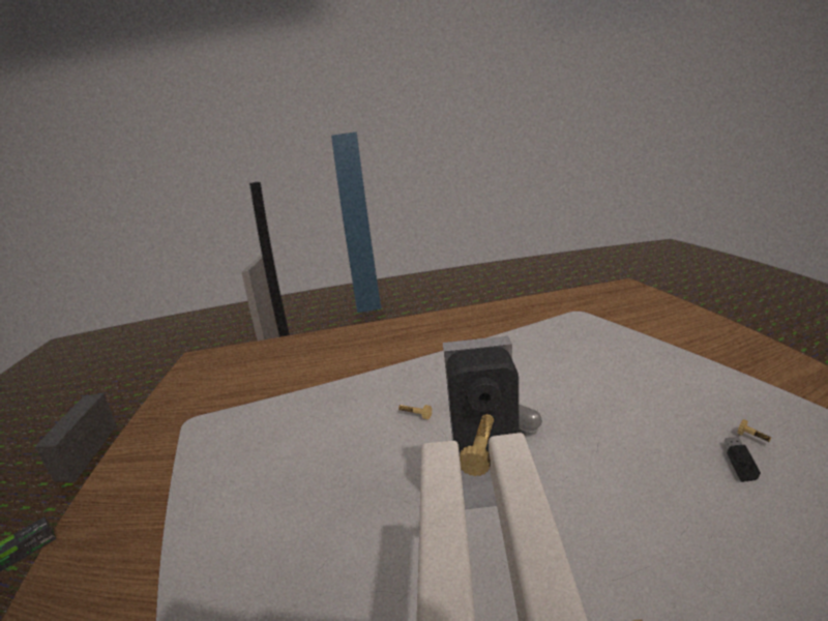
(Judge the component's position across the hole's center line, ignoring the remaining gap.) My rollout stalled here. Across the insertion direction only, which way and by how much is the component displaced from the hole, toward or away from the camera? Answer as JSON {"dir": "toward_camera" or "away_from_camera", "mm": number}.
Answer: {"dir": "away_from_camera", "mm": 2}

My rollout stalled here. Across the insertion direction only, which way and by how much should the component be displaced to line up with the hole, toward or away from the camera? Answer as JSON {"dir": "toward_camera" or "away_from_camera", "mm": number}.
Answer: {"dir": "toward_camera", "mm": 2}

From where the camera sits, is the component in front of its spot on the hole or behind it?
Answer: behind

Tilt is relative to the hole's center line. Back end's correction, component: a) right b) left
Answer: a

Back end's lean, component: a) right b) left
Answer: b

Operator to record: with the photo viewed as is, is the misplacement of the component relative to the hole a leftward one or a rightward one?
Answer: Leftward

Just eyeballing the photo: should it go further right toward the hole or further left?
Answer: It should go further right.

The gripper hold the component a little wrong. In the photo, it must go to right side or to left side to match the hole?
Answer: Right side
